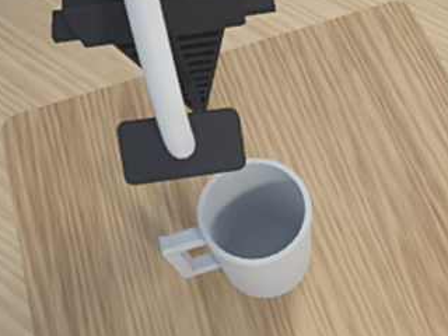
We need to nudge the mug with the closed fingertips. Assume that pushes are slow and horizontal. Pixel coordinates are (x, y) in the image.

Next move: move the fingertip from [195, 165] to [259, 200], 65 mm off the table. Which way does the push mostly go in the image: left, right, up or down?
right

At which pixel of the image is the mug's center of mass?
[252, 239]

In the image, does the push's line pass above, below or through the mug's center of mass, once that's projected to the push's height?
Above it

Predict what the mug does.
It slides, and turns clockwise by about 35° (seen from above).
